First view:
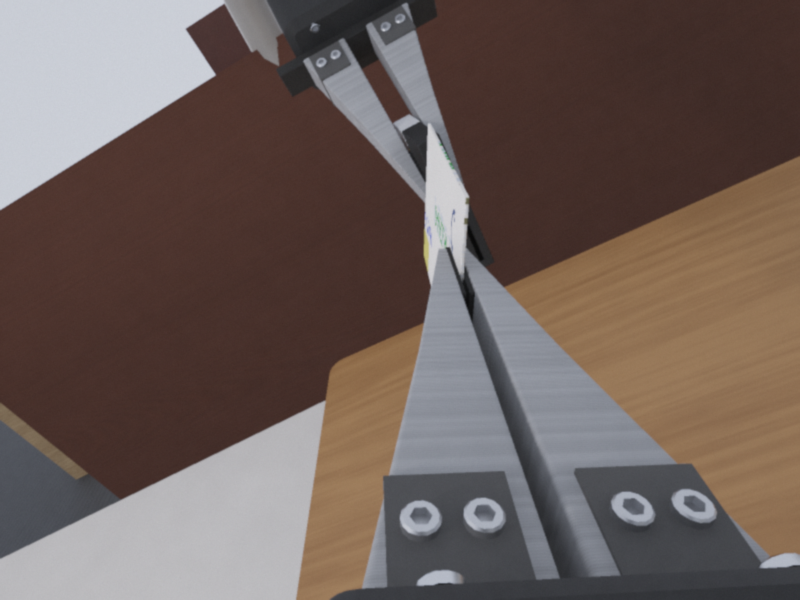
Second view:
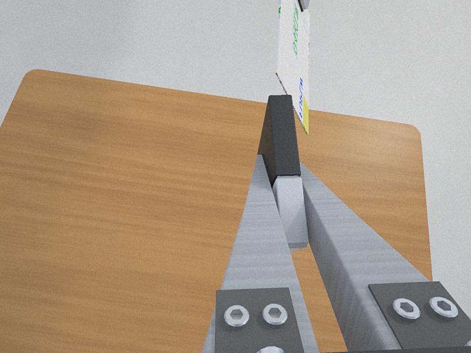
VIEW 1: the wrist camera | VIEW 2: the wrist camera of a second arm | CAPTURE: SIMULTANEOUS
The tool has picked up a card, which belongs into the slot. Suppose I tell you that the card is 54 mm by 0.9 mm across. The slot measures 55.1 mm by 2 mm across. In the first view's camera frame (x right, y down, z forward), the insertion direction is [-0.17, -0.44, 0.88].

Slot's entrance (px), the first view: (458, 207)
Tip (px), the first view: (426, 192)
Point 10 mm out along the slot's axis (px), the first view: (465, 214)
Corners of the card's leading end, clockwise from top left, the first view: (427, 127), (430, 127), (426, 251), (423, 251)
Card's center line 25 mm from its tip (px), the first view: (433, 214)
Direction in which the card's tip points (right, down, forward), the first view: [-0.06, -0.49, 0.87]
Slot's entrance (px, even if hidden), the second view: (271, 130)
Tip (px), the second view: (294, 108)
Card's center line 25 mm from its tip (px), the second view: (295, 65)
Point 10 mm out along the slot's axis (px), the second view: (269, 113)
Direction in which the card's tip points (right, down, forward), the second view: [-0.09, 0.93, -0.34]
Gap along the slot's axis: 4.0 mm
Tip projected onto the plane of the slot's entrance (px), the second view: (295, 116)
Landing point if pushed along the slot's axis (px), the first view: (424, 190)
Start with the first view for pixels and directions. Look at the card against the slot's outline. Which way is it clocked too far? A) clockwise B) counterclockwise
A
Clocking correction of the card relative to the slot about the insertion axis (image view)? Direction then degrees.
CCW 26 deg
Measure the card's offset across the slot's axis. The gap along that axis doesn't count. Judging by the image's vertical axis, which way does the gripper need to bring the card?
Down
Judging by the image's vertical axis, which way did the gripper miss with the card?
Up
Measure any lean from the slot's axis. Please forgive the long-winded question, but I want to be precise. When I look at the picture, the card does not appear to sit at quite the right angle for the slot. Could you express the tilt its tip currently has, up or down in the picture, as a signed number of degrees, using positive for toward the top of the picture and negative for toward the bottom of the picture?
+3°
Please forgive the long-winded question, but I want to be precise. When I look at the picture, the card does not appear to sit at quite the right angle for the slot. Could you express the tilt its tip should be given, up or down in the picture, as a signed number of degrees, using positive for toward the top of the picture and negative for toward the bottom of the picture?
-3°
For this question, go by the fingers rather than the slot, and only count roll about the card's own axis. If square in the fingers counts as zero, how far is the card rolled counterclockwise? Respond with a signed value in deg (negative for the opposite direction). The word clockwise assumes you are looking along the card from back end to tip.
0
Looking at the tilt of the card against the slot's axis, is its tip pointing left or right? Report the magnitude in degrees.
6 deg right
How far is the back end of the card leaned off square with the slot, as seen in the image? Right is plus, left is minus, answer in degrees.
-6°
